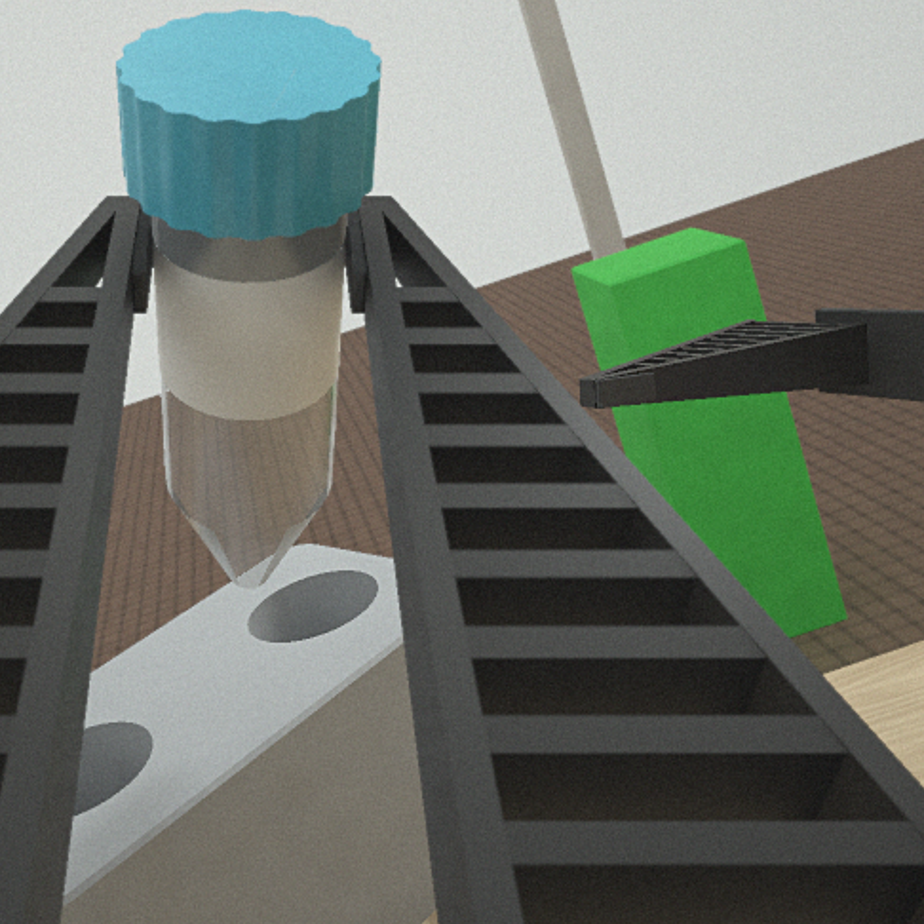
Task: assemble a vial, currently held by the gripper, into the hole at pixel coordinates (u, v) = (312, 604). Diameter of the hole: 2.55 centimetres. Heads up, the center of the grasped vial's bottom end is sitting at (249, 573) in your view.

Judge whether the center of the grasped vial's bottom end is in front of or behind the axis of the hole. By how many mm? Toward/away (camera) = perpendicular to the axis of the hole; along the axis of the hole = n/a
29.0 mm in front
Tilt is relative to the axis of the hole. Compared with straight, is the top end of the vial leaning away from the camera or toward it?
Toward
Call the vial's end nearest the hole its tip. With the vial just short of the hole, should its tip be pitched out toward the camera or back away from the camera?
Out toward the camera
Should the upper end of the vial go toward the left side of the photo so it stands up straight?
Yes
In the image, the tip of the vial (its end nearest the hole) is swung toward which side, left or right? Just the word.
left
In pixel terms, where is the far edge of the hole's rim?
(302, 578)
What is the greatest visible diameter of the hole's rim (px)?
137
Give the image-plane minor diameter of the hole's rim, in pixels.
59
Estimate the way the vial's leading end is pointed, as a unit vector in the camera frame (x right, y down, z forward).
[0.00, 0.83, 0.56]
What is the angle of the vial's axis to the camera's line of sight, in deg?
41
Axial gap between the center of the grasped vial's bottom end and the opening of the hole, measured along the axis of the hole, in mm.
21.7 mm
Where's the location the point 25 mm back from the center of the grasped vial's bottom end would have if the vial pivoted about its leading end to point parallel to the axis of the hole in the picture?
(198, 428)
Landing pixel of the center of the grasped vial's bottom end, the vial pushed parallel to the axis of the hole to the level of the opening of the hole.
(291, 695)
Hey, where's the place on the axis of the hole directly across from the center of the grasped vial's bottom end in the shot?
(276, 498)
